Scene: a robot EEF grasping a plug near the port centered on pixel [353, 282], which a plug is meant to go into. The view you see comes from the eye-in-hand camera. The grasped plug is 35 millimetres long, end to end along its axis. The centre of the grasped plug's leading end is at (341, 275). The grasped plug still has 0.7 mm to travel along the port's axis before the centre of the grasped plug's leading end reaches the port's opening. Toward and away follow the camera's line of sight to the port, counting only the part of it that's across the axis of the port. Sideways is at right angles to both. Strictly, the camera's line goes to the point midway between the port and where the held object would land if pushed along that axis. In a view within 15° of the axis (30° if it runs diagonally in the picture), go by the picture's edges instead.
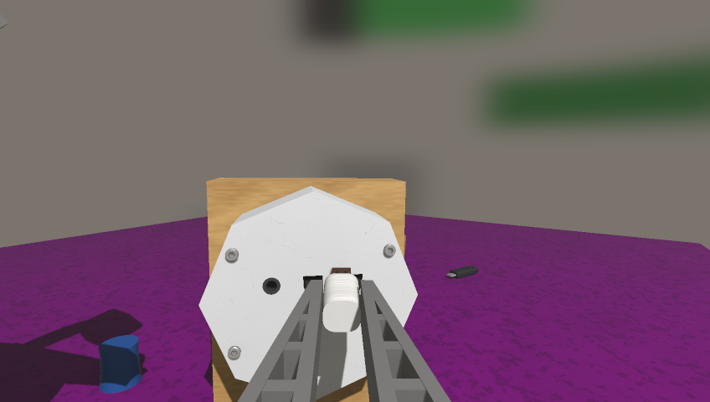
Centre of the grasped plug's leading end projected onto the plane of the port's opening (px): (340, 274)
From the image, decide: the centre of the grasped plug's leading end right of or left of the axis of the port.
Left
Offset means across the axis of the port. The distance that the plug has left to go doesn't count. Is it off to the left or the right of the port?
left
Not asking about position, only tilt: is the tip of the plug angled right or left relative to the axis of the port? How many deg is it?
8° right
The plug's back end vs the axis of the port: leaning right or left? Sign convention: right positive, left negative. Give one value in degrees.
-8
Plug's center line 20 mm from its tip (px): (341, 295)
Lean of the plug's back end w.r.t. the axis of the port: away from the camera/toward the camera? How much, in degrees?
1° away
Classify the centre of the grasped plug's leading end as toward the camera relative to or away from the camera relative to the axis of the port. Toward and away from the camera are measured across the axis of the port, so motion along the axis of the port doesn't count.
Toward
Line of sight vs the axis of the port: 21°
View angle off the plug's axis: 22°
